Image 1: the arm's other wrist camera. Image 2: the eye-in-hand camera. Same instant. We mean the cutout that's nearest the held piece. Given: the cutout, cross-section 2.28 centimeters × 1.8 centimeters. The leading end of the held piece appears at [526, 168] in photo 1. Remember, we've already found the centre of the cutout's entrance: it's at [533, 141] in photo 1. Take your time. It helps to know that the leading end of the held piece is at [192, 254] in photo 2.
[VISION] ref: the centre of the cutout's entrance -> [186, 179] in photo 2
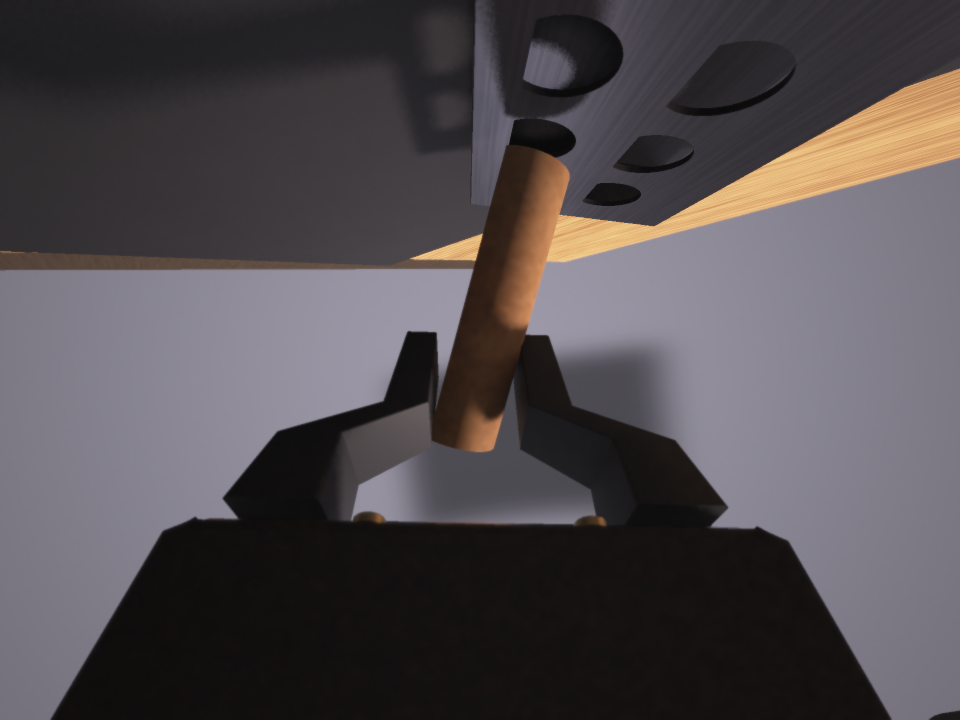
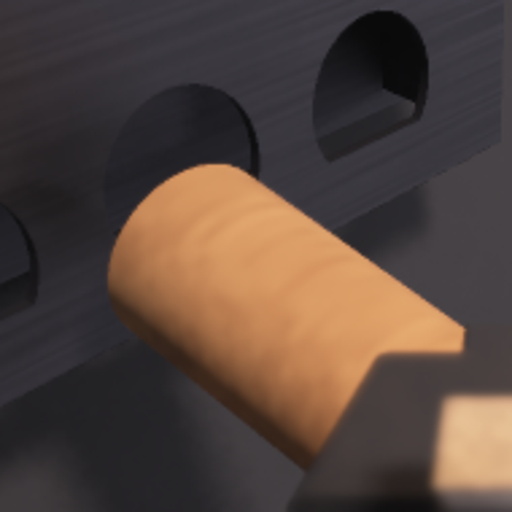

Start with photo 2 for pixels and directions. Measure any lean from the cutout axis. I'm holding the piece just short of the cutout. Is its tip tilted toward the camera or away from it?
Toward the camera.
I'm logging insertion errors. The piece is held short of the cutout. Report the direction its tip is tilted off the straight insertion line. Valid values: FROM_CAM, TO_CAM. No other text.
TO_CAM
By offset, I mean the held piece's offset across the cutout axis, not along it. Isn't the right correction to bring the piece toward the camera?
No
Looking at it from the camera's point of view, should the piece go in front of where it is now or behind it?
behind
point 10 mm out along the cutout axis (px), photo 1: [529, 178]
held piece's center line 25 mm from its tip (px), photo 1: [500, 264]
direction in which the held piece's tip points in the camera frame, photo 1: [0.26, -0.96, -0.08]
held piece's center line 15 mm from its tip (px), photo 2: [283, 323]
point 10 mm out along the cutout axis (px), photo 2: [241, 209]
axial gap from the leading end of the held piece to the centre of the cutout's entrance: 10.9 mm
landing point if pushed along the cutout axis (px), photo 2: [132, 219]
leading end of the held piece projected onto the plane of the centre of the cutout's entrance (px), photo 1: [532, 124]
